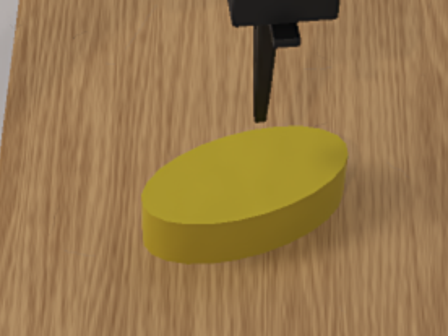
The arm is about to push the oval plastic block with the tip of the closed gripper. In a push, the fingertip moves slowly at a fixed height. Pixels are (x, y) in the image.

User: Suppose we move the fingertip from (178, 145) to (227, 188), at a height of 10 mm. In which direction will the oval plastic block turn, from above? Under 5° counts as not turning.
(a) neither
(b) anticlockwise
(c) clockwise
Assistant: a
